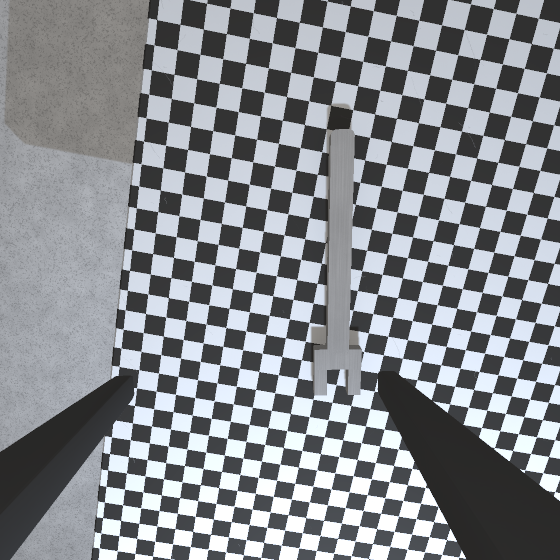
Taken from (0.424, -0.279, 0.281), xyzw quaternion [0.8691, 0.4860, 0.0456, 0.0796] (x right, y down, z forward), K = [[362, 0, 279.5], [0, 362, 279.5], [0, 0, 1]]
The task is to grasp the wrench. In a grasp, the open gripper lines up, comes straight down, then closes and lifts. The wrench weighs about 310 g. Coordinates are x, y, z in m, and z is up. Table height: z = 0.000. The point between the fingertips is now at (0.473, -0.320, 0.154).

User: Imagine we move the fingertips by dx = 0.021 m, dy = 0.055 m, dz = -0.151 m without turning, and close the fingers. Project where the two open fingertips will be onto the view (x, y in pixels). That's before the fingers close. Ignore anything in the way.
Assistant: (282, 282) and (400, 280)

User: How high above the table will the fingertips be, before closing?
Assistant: 0.003 m

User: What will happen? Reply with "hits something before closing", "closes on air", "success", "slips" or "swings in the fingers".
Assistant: success

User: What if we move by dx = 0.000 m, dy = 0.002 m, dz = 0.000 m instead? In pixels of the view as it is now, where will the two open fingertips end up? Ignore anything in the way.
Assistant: (138, 382) and (383, 377)

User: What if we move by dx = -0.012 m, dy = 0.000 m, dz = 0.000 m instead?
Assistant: (113, 358) and (361, 354)

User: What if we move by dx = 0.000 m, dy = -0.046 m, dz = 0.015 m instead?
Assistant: (8, 470) and (273, 465)

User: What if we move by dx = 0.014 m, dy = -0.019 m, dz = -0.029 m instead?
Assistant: (143, 398) and (340, 395)

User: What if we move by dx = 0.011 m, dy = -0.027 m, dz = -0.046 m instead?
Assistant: (138, 385) and (317, 382)

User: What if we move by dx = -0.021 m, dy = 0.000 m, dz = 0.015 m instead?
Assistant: (77, 355) and (358, 350)
